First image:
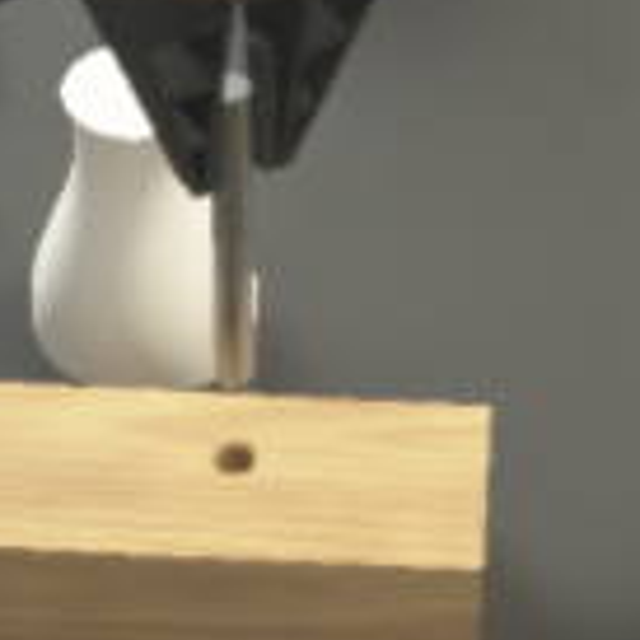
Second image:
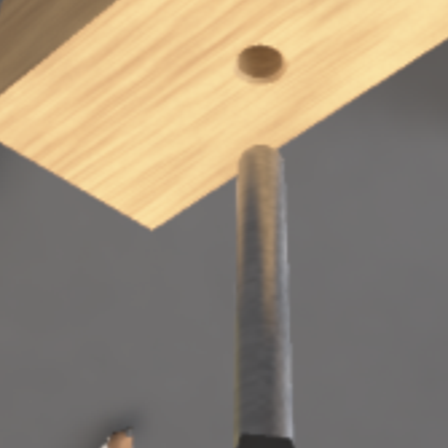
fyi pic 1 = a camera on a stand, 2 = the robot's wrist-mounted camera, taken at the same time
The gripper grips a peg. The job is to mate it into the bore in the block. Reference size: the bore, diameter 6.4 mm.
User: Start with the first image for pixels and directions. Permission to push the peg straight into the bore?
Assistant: Yes. It's lined up and straight, so push it straight in.
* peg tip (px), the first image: x=234, y=382
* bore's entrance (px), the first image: x=234, y=457
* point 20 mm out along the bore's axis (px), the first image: x=232, y=354
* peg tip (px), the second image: x=260, y=150
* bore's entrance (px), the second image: x=259, y=65
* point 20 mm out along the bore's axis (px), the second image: x=261, y=185
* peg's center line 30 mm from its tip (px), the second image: x=262, y=384
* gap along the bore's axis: 14.5 mm
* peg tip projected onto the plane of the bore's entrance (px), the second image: x=259, y=66
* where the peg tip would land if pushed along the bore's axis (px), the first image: x=235, y=457
